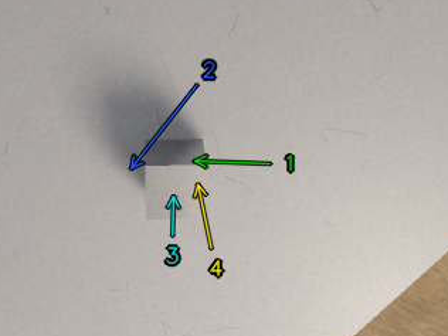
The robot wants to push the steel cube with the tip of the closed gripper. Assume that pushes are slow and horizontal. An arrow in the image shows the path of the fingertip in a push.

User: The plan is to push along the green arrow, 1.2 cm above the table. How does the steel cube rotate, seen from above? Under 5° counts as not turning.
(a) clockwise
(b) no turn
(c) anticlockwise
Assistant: c
